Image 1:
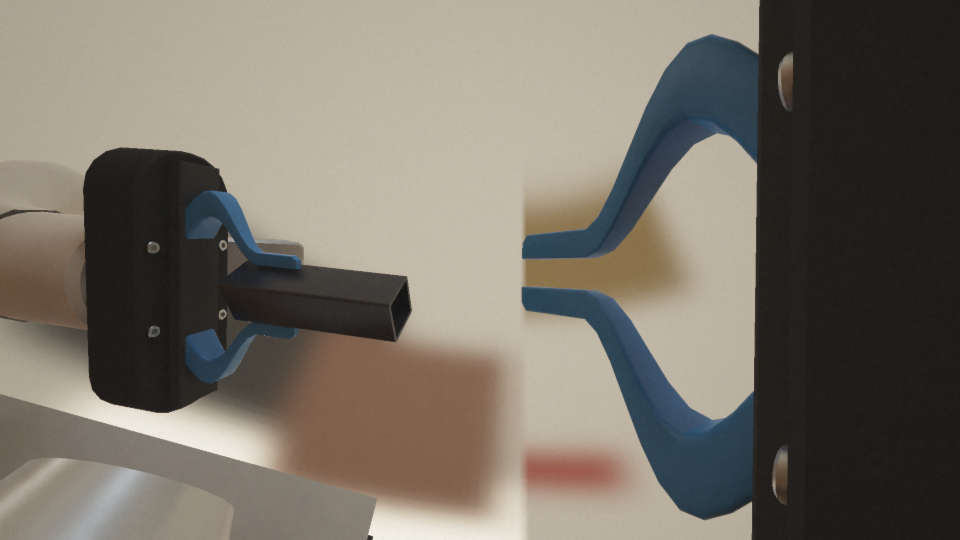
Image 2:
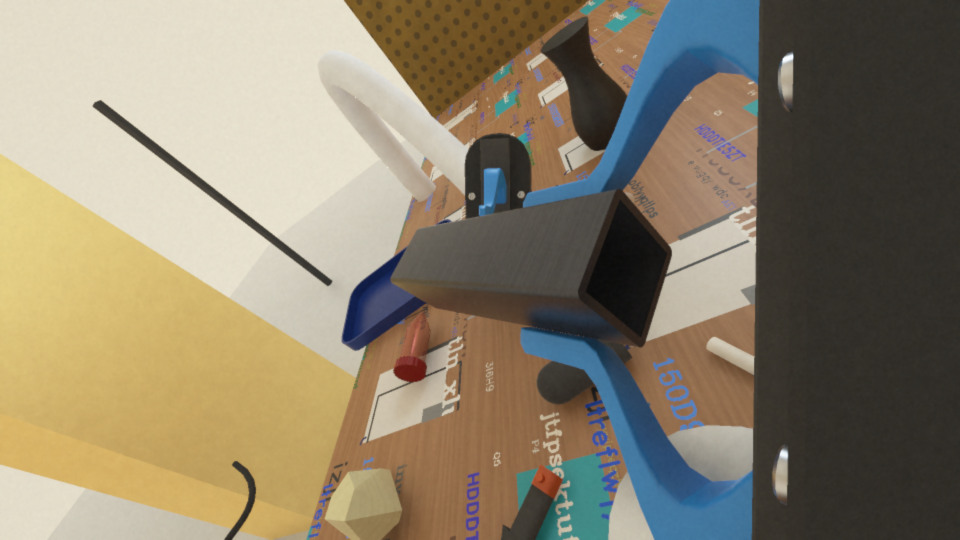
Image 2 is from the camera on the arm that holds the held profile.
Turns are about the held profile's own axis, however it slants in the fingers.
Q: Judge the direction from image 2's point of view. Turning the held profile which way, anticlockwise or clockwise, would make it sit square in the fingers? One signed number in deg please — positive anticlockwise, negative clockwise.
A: 29
